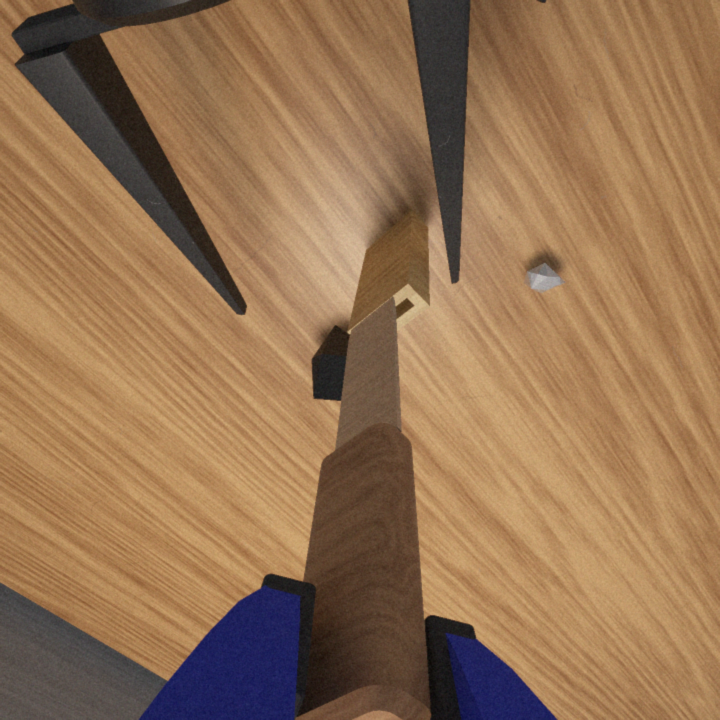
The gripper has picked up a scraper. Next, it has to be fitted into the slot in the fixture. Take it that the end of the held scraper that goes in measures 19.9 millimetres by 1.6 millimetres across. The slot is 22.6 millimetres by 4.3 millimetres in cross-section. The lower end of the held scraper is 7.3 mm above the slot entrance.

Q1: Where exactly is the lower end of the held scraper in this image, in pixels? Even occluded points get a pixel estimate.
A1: (372, 314)
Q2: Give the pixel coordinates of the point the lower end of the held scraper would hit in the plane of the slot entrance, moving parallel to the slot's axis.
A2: (374, 304)
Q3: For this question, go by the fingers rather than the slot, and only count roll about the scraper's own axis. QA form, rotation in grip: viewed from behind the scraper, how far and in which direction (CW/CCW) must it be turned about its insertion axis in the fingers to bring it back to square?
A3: 30° CCW
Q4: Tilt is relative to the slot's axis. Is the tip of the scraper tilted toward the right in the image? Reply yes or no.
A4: no
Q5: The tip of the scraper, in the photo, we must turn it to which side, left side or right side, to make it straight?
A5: right
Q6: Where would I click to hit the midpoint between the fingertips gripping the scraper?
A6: (360, 628)
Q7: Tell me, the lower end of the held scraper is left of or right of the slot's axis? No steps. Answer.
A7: Left
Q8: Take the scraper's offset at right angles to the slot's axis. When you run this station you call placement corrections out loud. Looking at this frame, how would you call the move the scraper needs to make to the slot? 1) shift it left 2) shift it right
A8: 2
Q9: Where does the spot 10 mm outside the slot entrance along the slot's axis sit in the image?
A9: (386, 333)
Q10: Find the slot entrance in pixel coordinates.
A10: (387, 319)
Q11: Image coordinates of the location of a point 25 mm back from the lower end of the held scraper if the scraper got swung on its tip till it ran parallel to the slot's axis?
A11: (366, 353)
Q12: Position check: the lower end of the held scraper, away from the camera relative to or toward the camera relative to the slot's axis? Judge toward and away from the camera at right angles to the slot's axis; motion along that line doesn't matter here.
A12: Toward
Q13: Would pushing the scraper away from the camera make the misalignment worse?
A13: No
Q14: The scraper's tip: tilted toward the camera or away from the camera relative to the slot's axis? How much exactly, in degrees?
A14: 5° away
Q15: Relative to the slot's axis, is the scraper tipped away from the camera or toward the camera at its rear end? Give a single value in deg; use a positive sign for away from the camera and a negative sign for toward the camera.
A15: -5
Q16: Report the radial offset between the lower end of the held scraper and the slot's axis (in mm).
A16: 8.0
